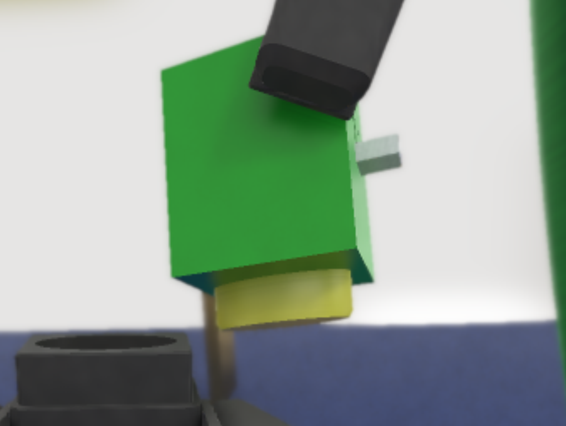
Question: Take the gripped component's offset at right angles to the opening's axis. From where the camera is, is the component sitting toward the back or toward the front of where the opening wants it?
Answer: back

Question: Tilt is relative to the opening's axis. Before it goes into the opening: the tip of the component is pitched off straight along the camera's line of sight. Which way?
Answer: Toward the lens

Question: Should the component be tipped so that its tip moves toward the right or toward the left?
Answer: Its tip should move toward the left.

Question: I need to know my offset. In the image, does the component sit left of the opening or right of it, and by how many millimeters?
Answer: Right of it, 30 mm

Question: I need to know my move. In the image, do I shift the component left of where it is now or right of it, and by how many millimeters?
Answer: Left of it, 30 mm
